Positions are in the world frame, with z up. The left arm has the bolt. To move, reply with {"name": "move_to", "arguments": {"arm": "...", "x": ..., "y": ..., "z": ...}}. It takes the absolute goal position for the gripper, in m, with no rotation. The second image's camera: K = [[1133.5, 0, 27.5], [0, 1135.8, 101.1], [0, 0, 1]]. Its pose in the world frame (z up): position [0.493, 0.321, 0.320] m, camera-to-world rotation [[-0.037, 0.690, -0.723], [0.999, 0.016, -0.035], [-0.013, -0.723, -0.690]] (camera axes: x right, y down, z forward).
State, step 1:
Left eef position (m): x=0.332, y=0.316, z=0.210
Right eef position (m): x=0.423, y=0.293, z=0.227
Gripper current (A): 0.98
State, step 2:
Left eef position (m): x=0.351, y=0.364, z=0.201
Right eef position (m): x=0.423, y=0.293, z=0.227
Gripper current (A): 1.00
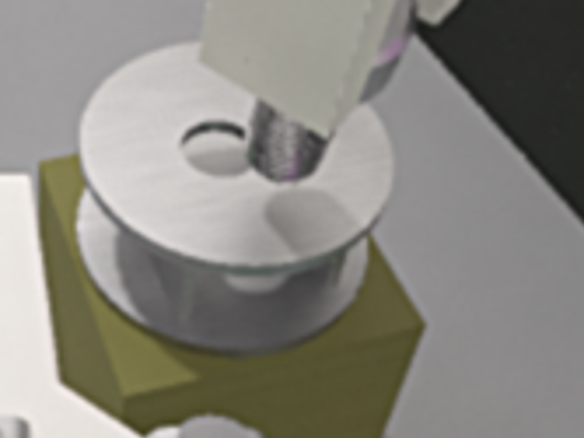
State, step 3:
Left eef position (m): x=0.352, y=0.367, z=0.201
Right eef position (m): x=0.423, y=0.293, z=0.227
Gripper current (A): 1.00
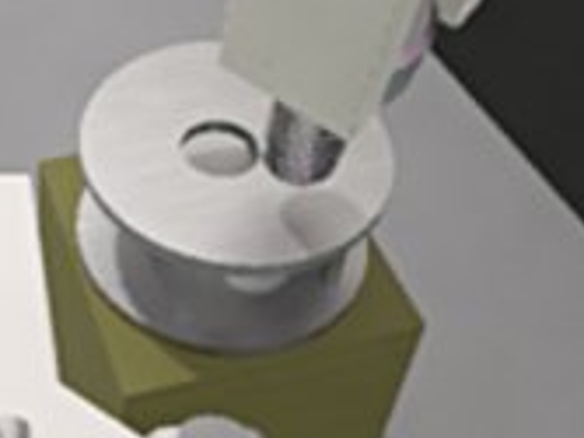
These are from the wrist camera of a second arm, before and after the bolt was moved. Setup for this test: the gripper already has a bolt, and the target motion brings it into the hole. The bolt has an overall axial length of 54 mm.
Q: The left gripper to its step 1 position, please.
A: {"name": "move_to", "arguments": {"arm": "left", "x": 0.332, "y": 0.316, "z": 0.210}}

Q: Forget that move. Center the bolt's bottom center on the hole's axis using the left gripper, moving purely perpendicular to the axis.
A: {"name": "move_to", "arguments": {"arm": "left", "x": 0.339, "y": 0.354, "z": 0.201}}
